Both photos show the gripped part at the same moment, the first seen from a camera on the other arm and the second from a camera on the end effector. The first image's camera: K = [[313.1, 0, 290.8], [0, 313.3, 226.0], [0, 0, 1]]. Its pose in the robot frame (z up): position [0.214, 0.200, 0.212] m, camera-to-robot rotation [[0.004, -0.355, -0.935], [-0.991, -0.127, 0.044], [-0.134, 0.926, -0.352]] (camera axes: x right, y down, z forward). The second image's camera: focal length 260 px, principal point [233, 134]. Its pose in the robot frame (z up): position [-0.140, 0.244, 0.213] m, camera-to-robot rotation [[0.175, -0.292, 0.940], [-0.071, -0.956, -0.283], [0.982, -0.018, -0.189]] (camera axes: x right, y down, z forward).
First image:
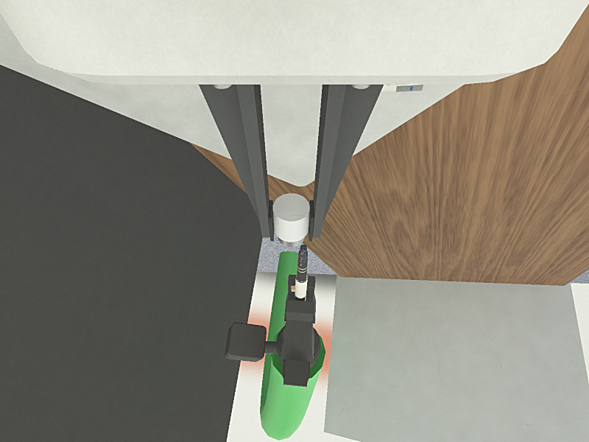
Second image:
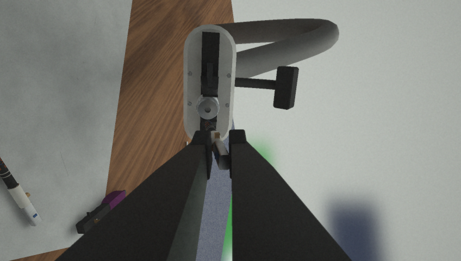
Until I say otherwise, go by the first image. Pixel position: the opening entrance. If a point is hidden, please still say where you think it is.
[291, 234]
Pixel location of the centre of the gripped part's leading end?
[303, 247]
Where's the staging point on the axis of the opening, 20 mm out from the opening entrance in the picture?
[291, 253]
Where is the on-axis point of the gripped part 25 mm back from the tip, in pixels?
[302, 271]
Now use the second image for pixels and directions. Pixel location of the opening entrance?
[207, 109]
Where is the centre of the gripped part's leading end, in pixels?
[207, 123]
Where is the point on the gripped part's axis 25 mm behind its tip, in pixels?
[212, 133]
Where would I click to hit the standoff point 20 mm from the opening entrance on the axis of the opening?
[207, 116]
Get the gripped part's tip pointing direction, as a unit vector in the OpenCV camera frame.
[-0.20, -0.30, 0.93]
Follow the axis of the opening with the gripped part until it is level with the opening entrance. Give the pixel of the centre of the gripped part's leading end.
[207, 118]
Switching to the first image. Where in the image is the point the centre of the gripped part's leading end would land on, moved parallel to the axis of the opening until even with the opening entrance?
[304, 235]
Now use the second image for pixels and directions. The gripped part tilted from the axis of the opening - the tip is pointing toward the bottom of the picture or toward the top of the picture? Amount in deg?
0.3° down
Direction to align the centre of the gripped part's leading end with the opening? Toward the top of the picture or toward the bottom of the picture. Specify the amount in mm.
7 mm up
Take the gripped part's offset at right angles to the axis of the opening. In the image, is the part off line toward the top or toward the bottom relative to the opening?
Toward the bottom
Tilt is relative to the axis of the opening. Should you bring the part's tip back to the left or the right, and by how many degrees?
The right, 6.3°
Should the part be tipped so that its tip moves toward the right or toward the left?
Its tip should move toward the right.
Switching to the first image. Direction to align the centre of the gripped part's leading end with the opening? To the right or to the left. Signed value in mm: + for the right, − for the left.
-7
